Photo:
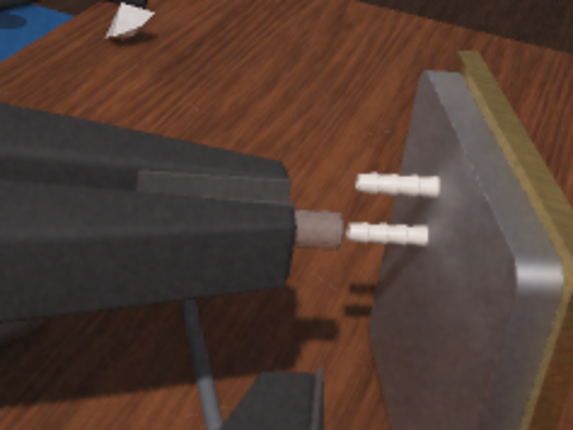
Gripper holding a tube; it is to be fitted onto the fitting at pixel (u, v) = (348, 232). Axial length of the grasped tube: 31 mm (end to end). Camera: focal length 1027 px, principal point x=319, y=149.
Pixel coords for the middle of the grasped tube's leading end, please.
x=339, y=231
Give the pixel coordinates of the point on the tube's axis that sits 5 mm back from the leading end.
x=314, y=230
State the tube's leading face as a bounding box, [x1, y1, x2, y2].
[335, 212, 343, 250]
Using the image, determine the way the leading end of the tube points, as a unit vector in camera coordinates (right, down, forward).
[0.98, 0.07, 0.17]
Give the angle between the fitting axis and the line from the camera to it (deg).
78°
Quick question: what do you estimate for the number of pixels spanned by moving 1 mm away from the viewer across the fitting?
0.9
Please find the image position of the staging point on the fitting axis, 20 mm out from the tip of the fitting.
x=254, y=227
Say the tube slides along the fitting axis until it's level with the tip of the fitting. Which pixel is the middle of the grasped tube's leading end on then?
x=368, y=232
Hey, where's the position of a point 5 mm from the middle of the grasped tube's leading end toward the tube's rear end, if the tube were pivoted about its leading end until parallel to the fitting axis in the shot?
x=314, y=230
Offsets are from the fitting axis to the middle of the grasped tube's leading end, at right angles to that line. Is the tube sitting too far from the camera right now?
No
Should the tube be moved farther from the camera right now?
Yes
